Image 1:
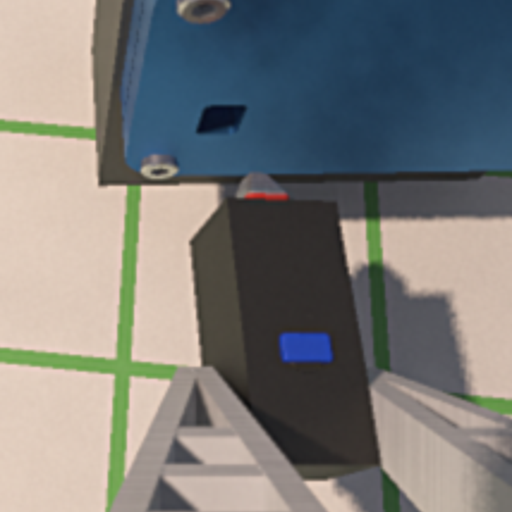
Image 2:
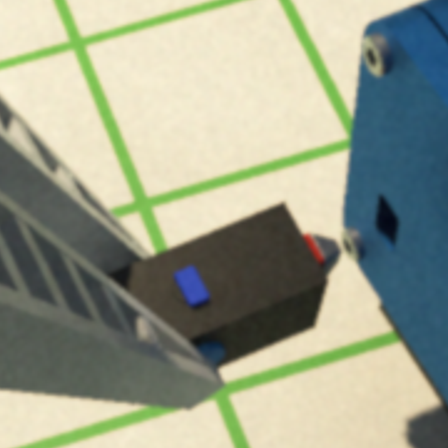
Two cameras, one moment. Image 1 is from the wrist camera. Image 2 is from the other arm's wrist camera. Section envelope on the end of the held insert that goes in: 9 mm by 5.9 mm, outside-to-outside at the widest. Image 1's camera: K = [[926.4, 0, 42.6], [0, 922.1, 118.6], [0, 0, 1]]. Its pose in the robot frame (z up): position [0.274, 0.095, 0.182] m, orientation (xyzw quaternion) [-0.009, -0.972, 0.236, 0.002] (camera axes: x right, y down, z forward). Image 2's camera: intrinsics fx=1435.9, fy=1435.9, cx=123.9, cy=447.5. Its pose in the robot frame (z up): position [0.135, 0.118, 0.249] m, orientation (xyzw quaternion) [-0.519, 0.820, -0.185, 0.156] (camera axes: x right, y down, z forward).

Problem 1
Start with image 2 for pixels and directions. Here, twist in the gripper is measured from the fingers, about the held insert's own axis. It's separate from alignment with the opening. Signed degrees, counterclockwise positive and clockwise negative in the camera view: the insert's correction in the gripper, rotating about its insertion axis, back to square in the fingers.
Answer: 8°
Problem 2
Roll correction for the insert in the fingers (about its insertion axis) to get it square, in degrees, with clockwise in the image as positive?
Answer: -8°
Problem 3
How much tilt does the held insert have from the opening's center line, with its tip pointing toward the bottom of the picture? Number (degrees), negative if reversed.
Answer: 0
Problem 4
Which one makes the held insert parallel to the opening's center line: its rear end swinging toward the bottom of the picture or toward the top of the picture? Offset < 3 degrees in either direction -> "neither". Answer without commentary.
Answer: neither
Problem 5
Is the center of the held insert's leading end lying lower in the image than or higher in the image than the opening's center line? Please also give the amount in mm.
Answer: lower, 0.9 mm
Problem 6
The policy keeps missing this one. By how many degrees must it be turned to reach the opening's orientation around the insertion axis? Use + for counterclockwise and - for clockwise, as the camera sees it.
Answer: 8°
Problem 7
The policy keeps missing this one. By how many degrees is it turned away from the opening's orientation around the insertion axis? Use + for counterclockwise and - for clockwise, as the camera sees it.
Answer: -8°
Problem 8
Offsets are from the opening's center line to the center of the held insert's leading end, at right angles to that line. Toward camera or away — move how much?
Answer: 4.1 mm away from the camera.
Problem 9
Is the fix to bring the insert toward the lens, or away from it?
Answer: Away from the lens, 4.1 mm.
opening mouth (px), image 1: (220, 120)
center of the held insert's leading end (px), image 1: (253, 178)
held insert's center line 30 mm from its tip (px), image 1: (283, 404)
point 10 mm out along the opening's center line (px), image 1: (228, 183)
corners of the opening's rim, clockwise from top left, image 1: (204, 105), (249, 104), (236, 134), (194, 134)
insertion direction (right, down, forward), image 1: [-0.02, -0.89, 0.46]
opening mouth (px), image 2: (386, 223)
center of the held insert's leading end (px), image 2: (337, 250)
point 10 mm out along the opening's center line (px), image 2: (330, 247)
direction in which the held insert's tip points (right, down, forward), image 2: [0.91, -0.39, 0.14]
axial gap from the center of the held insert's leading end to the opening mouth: 10.6 mm
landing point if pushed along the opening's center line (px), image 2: (397, 224)
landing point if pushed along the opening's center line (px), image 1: (244, 110)
